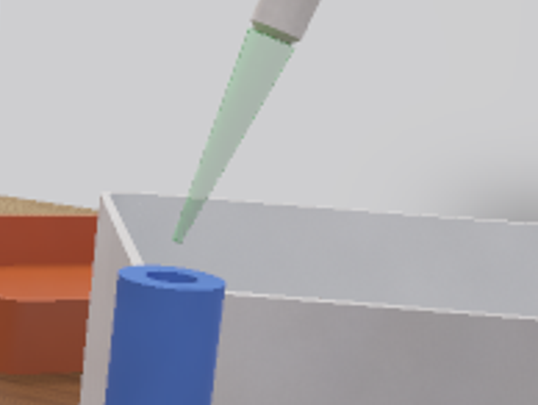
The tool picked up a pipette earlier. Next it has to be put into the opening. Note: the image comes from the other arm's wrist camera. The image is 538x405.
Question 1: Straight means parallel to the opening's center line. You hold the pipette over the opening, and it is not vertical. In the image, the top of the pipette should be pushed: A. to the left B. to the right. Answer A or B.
A
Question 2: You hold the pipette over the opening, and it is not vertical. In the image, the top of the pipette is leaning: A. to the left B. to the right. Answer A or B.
B
